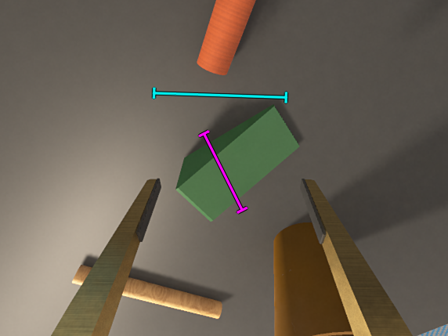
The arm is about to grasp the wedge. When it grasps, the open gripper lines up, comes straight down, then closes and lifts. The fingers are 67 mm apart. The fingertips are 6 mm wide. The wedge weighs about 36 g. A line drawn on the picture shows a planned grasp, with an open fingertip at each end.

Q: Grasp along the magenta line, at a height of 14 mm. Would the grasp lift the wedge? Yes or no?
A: Yes
